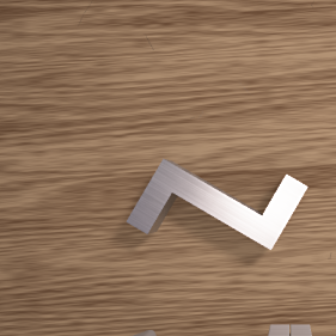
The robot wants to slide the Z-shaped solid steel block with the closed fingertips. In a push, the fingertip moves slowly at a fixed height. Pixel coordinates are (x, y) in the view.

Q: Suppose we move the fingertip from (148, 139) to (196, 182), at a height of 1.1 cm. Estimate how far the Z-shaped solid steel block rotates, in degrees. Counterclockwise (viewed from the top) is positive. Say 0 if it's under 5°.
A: 0
